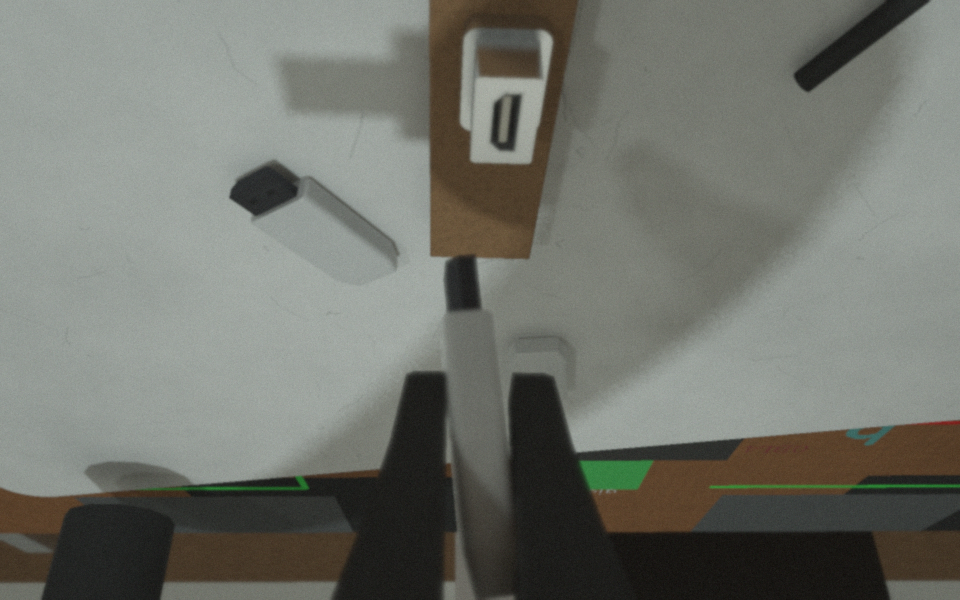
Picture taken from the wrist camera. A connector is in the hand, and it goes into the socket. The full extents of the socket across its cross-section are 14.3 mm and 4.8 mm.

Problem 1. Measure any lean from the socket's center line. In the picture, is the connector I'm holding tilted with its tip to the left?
Yes

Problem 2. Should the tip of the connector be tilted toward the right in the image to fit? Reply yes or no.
yes

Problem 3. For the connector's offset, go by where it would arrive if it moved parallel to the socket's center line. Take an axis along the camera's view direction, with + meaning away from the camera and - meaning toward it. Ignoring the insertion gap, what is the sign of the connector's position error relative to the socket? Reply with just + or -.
-

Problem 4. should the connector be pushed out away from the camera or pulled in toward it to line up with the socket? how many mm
pushed out away from the camera, 2.2 mm

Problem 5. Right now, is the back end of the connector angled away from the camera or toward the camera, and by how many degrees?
Away from the camera, 17.2 degrees

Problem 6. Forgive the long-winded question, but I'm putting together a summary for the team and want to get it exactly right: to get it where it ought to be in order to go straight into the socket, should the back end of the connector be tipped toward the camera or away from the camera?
Toward

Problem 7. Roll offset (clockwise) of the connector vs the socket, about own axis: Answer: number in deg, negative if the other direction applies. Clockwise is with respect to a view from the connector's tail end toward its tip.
0.0
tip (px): [458, 268]
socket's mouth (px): [505, 123]
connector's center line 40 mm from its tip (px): [486, 538]
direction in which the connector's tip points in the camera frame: [-0.10, -0.96, 0.26]
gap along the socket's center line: 0.0328 m
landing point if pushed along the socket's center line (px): [460, 115]
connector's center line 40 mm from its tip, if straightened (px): [456, 529]
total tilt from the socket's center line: 18.0 degrees
